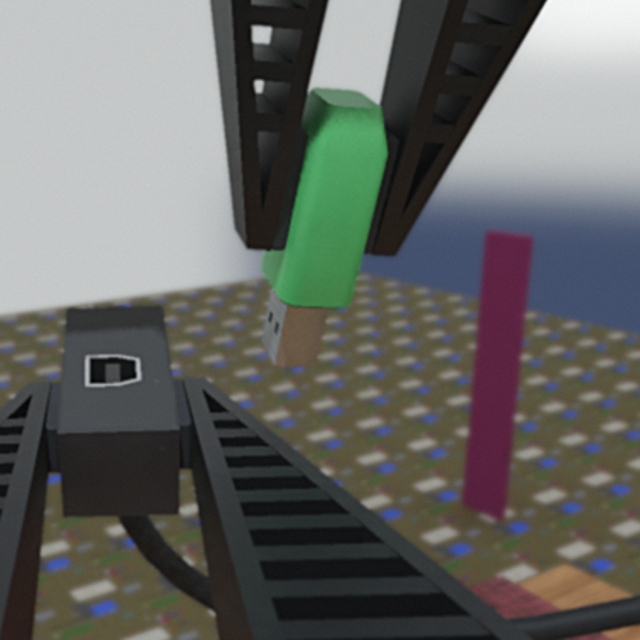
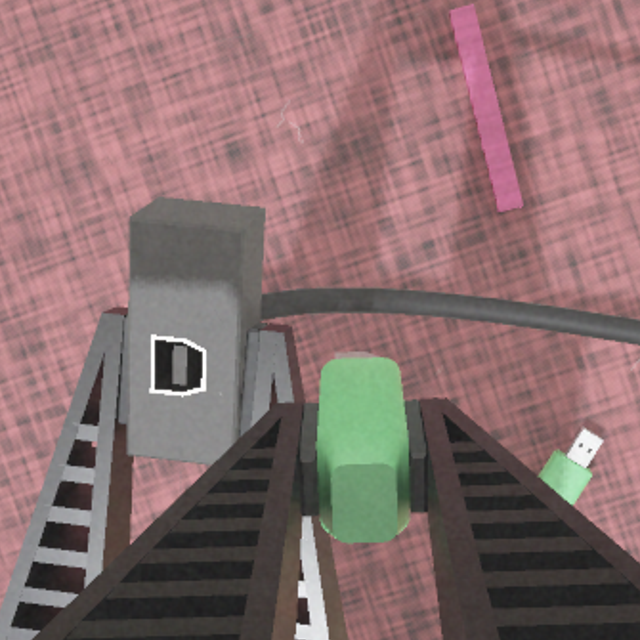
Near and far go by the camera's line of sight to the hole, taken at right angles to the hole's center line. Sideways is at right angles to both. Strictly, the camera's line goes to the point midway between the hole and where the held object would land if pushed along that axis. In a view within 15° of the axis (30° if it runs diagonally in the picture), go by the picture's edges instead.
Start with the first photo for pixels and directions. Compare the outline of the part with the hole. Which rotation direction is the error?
Counterclockwise
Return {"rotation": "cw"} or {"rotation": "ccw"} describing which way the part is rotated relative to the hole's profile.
{"rotation": "ccw"}
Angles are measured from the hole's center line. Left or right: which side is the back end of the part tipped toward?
Right
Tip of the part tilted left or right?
Left
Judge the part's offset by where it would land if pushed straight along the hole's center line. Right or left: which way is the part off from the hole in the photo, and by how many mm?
Right, 28.0 mm
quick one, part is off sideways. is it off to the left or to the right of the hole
to the right
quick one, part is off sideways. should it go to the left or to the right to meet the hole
to the left
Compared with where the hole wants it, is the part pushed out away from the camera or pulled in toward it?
Pushed out
